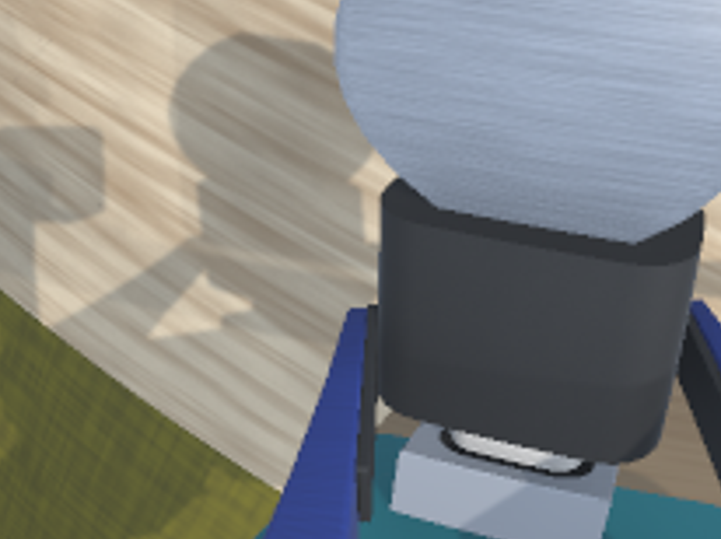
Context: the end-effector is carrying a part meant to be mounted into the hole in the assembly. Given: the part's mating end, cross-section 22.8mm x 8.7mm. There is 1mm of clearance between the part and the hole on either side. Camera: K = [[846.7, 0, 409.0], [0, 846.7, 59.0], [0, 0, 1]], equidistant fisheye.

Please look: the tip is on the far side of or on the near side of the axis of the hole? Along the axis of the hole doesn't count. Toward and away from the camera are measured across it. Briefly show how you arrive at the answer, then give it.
Tip at (517, 444), hole at (516, 450)
Gap along the axis ≈ 2.3 mm
Pushed straight in, it lands at (514, 456)
Its miss has a component of 6.7 px to the near side
Scale that way ≈ 2.93 px/mm
Offset = 6.7 / 2.93 = 2.3 mm
Answer: Near side

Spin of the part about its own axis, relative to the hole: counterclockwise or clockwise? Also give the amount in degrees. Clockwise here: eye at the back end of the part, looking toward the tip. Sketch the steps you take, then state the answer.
Across its tip, its midline runs from (454, 428) to (581, 459)
Matched to the hole, that would run from (453, 430) to (582, 456)
So it's rolled about 3° clockwise
Answer: Clockwise, 3 degrees

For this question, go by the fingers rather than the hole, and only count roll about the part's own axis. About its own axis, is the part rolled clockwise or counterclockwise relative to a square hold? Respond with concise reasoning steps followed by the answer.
Across its tip, its midline runs from (454, 428) to (581, 459)
Square in the fingers, that would run from (450, 444) to (582, 442)
So it's rolled about 22° clockwise
Answer: Clockwise

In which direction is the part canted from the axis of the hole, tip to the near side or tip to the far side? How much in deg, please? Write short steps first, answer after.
If it were straight, the part would be seen about 61° from end-on
It's seen about 49° from end-on
Its back end leans 61 - 49 = 12° to the near side, so its tip points to the far side
Answer: Far side, 12 degrees

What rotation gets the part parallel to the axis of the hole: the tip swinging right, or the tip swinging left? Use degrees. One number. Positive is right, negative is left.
-3

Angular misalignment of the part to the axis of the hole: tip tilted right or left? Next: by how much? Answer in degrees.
Right, 3 degrees

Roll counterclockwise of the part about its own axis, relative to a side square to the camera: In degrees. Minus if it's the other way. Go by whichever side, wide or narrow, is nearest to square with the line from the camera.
-11
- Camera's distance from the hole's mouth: 14.3 cm
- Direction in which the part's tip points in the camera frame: [-0.03, 0.96, 0.27]
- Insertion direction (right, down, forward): [-0.13, 0.99, 0.07]
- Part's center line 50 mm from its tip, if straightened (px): (572, 140)
